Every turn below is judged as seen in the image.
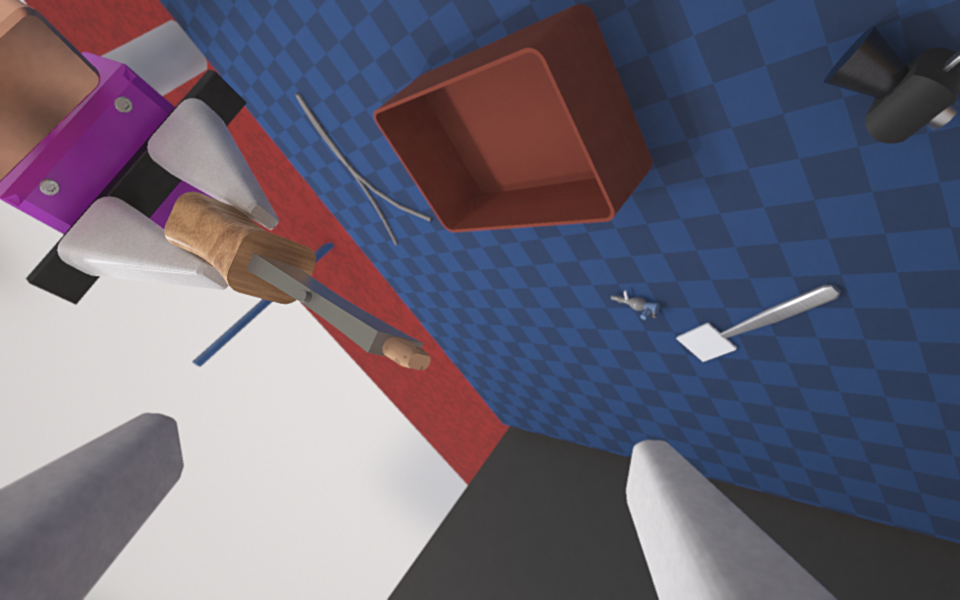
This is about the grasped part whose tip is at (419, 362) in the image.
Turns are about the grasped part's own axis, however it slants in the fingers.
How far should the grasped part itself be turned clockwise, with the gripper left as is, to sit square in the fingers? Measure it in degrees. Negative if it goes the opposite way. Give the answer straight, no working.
+15
